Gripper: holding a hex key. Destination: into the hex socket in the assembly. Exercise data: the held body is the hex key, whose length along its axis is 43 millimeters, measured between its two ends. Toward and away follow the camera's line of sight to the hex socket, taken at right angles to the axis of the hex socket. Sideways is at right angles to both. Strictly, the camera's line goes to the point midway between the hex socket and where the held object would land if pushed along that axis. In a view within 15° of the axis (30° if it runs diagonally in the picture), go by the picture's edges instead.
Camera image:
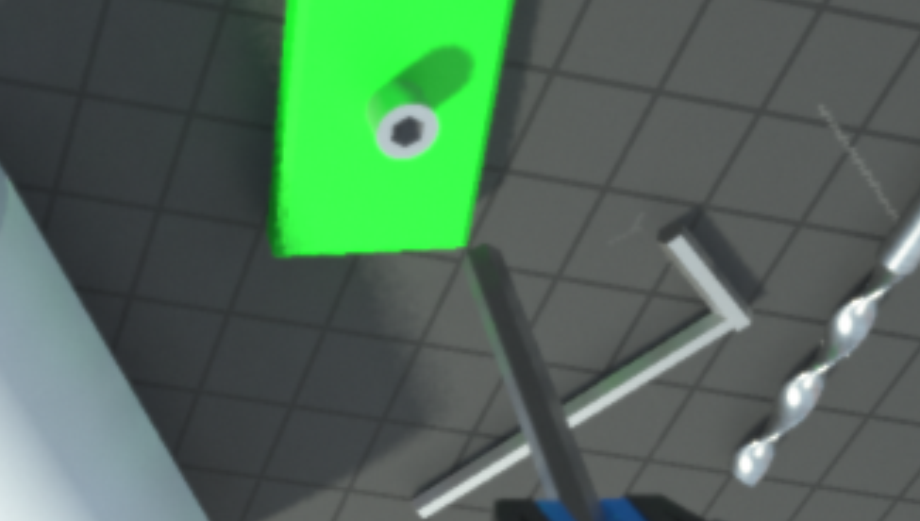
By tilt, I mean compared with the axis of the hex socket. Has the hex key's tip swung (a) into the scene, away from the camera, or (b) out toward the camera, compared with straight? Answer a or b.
b
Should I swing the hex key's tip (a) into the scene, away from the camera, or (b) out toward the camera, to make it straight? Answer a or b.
a
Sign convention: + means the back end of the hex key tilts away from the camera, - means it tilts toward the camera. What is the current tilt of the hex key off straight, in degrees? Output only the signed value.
+6
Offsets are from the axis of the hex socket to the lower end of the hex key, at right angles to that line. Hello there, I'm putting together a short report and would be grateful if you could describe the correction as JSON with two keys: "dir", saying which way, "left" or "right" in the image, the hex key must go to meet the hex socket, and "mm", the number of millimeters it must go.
{"dir": "left", "mm": 1.0}
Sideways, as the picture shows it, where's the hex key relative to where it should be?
Too far right
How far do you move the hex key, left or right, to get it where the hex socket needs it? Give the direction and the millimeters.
1.0 mm left
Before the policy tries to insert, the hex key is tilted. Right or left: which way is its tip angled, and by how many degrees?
Right, 3 degrees
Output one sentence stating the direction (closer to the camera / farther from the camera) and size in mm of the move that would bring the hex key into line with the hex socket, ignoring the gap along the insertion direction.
Move it 2.5 mm farther from the camera.
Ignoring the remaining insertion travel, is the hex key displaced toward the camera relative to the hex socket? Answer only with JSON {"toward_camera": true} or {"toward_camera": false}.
{"toward_camera": true}
